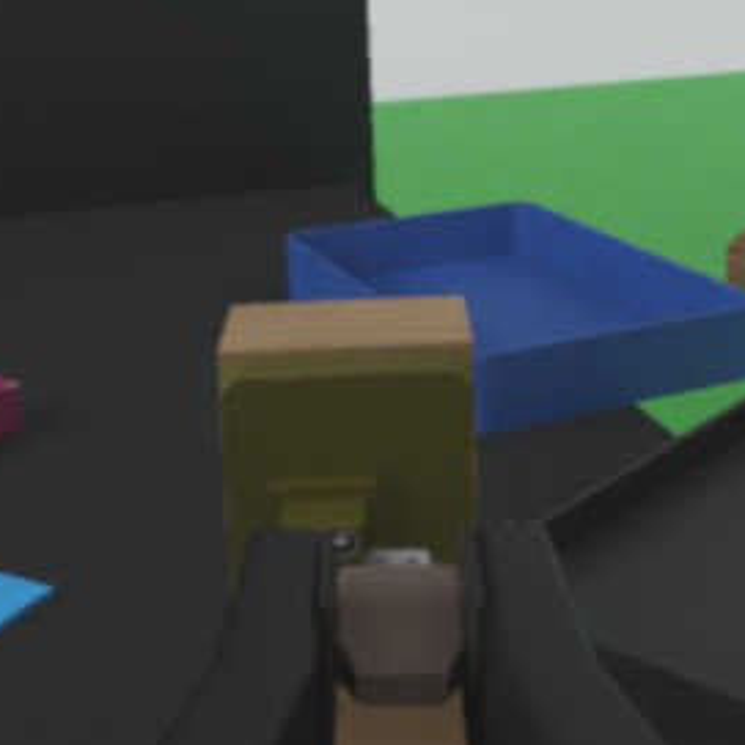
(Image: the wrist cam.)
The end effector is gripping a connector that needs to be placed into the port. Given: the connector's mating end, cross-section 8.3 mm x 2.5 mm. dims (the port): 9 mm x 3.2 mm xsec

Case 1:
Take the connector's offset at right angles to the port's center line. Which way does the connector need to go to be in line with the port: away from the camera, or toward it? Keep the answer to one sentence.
It needs to go away from the camera.

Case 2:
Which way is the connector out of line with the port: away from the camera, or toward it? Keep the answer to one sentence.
It is out of line toward the camera.

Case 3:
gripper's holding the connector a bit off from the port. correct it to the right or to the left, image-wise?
to the left

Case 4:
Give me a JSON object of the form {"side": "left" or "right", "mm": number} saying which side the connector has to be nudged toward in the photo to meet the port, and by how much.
{"side": "left", "mm": 10}

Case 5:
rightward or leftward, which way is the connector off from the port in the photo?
rightward
